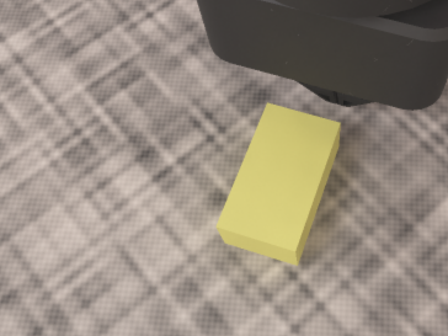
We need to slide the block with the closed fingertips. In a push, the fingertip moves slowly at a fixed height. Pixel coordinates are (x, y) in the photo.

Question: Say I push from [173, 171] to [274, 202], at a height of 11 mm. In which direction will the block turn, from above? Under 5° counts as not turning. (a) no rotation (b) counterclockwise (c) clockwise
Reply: b
